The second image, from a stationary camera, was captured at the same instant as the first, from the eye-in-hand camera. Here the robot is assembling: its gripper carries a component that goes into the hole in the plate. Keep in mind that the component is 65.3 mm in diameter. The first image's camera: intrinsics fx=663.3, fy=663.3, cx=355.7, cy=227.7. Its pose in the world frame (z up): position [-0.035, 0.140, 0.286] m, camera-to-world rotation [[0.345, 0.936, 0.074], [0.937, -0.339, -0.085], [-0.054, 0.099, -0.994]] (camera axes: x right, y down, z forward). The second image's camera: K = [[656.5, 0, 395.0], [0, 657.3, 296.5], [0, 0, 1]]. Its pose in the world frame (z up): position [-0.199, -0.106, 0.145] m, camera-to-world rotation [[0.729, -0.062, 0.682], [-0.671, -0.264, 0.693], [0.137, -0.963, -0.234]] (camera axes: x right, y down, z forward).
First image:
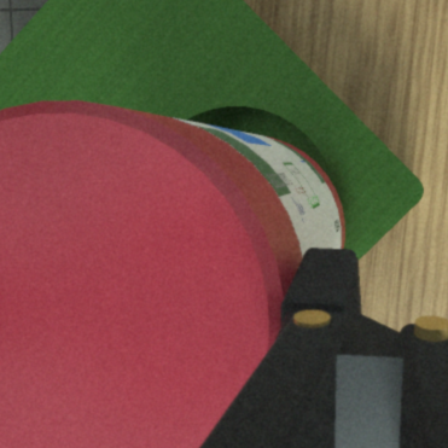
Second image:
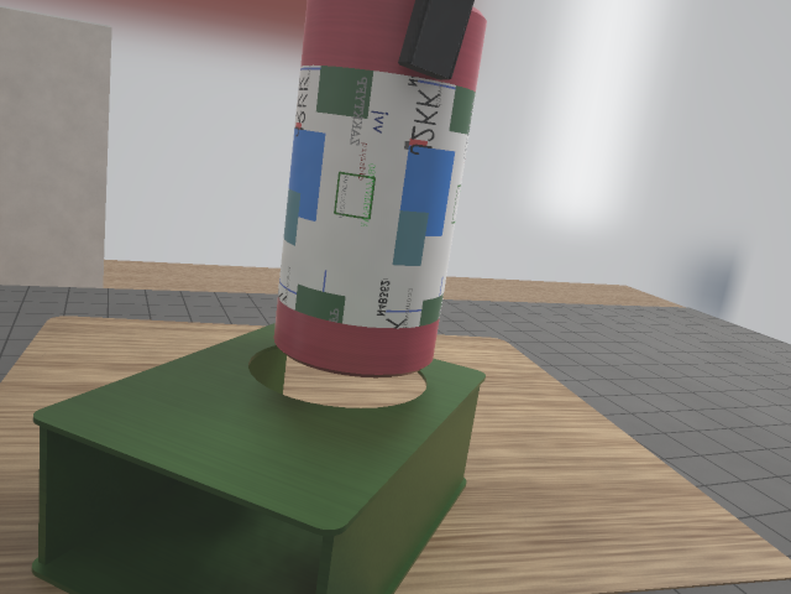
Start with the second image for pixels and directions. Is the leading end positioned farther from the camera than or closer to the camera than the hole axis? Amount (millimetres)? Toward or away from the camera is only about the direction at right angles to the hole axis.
farther, 8.7 mm
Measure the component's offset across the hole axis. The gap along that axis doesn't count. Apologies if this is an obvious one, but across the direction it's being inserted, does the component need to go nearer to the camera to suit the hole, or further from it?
nearer
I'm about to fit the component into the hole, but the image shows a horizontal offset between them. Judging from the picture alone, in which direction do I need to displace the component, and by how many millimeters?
Left, 4.9 mm.
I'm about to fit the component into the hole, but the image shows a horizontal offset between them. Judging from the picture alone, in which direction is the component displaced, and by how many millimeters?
Right, 4.9 mm.
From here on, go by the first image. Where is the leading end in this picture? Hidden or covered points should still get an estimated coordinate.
[252, 230]
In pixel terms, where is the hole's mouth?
[237, 206]
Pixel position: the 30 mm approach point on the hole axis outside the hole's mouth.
[215, 213]
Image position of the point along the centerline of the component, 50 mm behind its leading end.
[213, 249]
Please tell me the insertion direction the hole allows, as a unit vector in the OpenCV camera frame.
[0.05, -0.10, 0.99]
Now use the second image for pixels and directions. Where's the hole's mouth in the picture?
[339, 370]
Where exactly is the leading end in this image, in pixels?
[353, 349]
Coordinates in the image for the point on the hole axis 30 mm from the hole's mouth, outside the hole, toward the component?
[348, 298]
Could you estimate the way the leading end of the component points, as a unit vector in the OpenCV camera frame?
[-0.14, 0.96, 0.23]
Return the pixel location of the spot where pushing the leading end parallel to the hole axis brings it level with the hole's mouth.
[352, 364]
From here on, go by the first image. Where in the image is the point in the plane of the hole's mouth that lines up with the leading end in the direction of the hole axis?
[255, 228]
